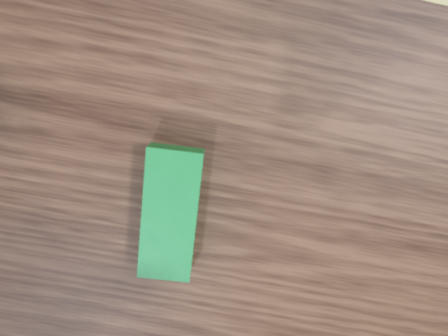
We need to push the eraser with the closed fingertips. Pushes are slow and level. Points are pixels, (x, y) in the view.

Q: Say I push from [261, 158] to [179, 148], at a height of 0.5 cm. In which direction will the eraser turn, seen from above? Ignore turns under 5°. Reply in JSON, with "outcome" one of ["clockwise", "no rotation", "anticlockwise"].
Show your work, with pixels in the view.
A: In the view, it goes mostly left.
The center of mass is at [170, 213].
The push's line passes above the center of mass.
Pushing left, above the center of mass, turns it counterclockwise.
Answer: {"outcome": "anticlockwise"}
